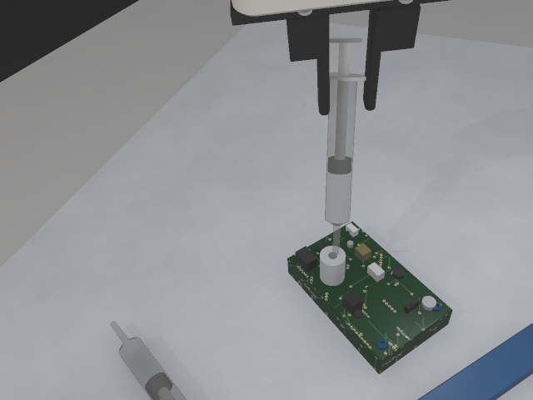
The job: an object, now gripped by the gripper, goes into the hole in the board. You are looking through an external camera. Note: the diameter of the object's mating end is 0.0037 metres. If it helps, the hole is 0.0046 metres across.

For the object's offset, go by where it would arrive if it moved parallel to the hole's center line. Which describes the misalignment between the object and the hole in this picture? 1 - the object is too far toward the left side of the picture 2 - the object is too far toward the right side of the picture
2
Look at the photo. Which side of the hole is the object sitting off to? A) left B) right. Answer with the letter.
B
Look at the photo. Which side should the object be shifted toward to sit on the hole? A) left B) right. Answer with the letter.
A
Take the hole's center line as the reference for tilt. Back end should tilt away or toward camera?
toward
